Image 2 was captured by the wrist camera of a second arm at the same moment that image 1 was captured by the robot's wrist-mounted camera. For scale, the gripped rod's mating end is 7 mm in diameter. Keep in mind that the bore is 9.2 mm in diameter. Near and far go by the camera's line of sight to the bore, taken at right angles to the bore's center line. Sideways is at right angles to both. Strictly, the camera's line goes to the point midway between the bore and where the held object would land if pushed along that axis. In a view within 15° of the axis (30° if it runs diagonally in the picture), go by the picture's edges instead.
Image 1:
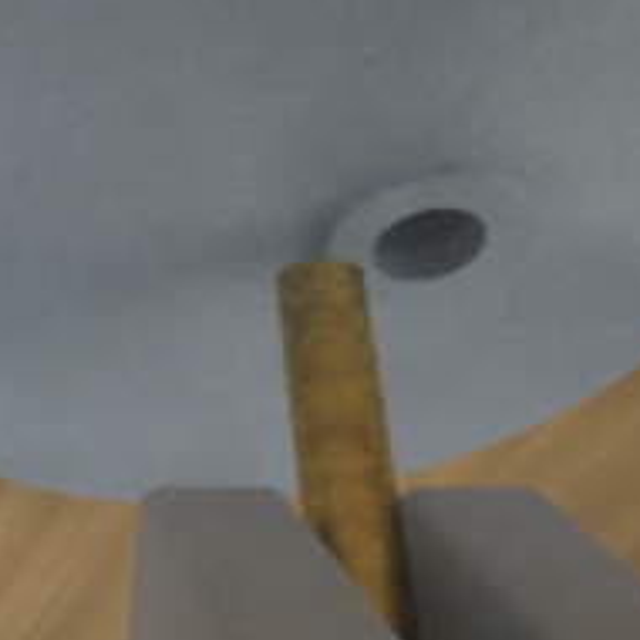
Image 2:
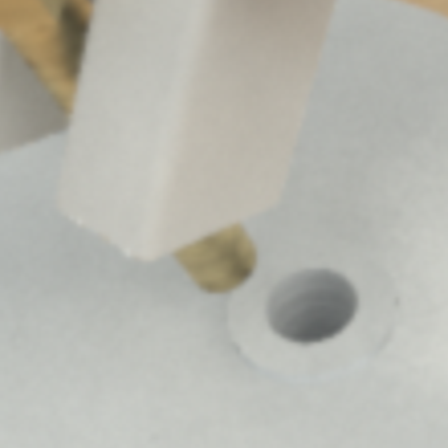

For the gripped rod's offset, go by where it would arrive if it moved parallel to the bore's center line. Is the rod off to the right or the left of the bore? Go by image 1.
It's off to the left.

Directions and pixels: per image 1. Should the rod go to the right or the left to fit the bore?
It should go to the right.

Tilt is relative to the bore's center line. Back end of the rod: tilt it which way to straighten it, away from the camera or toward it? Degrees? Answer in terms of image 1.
Toward the camera, 8°

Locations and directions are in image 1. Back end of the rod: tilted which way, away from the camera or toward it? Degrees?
Away from the camera, 8°
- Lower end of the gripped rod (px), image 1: (319, 280)
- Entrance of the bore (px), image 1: (428, 245)
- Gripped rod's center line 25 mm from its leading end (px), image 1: (357, 568)
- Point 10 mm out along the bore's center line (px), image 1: (466, 338)
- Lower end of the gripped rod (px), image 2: (223, 262)
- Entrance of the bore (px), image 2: (311, 305)
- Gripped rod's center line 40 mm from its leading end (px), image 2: (52, 24)
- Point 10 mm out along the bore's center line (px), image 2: (297, 243)
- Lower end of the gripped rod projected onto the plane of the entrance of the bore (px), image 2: (228, 278)
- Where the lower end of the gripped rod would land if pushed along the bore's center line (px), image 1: (311, 257)

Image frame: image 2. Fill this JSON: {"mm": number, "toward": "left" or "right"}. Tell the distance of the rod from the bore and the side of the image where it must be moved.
{"mm": 7, "toward": "right"}

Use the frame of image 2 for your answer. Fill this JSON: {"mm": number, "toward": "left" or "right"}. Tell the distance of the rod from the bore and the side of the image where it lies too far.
{"mm": 7, "toward": "left"}

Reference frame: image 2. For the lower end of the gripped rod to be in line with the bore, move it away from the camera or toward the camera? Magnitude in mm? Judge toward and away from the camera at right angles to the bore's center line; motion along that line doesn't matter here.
Toward, 6 mm

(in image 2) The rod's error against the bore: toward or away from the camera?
Away
